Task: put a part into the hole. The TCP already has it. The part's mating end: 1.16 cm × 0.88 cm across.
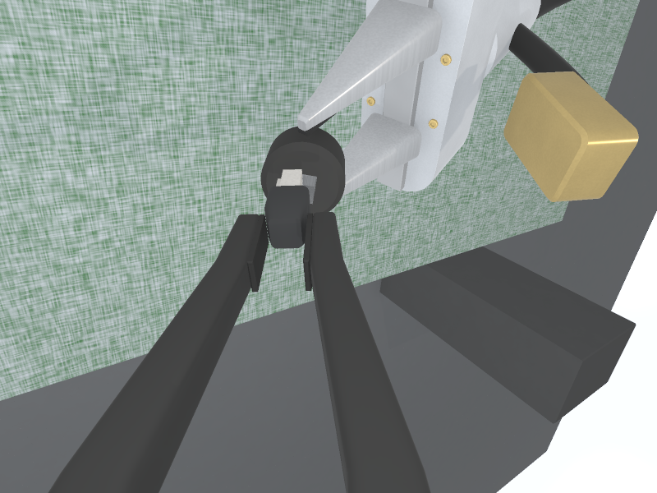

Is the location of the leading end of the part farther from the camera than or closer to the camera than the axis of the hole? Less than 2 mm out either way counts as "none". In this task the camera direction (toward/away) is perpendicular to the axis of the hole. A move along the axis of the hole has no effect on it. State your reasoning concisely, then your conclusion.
Tip at (293, 184), hole at (306, 189)
Gap along the axis ≈ 8.2 mm
Pushed straight in, it lands at (296, 174)
Its miss has a component of 12.5 px closer to the camera
Scale that way ≈ 2.39 px/mm
Offset = 12.5 / 2.39 = 5.2 mm
Final answer: closer
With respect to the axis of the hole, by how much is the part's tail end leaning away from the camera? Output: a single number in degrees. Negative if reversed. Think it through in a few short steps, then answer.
If it were straight, the part would be seen about 27° from end-on
It's seen about 27° from end-on
Its tail end leans 27 - 27 = 0°
Final answer: 0
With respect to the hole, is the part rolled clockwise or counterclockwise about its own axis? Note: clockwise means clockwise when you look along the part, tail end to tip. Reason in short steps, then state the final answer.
Across its tip, its midline runs from (281, 184) to (306, 183)
Matched to the hole, that would run from (281, 182) to (306, 186)
So it's rolled about 12° counterclockwise
Final answer: counterclockwise
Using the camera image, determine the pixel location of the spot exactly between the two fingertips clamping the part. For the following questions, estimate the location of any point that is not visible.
(287, 227)
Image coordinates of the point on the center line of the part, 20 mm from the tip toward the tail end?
(289, 212)
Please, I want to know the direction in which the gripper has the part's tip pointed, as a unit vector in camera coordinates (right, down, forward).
[0.01, -0.57, 0.82]
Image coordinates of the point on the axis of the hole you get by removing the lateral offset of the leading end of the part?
(304, 199)
